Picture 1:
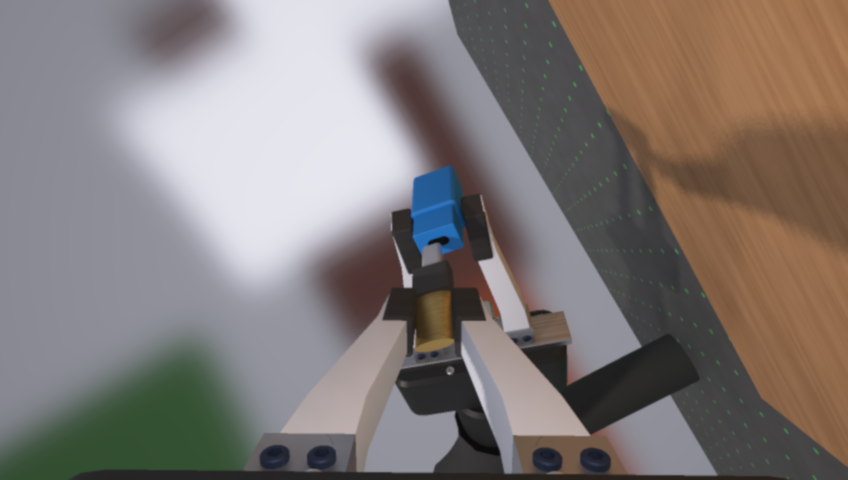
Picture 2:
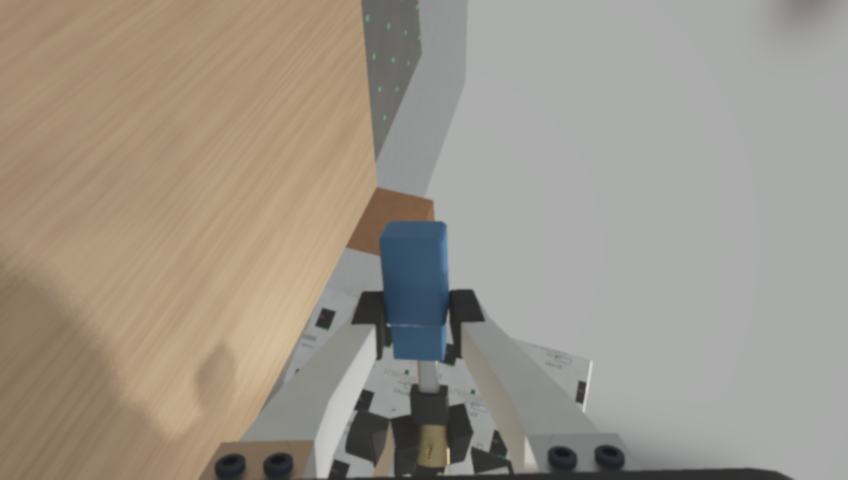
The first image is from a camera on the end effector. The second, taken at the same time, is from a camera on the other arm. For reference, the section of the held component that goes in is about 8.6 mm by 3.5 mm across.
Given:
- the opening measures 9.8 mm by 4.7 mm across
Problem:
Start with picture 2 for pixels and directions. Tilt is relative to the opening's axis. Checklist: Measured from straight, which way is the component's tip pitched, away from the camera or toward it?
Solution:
The tip is pitched 4° away from the camera.
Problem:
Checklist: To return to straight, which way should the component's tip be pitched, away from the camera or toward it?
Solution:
The tip should be pitched 4° toward the camera.
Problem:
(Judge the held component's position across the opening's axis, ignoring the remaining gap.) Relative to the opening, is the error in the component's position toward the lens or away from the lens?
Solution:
Away from the lens
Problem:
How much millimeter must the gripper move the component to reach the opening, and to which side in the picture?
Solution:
2.5 mm to the left
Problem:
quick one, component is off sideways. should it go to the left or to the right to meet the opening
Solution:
to the left
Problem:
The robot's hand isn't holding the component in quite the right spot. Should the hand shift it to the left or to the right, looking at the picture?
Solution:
It should shift it to the left.
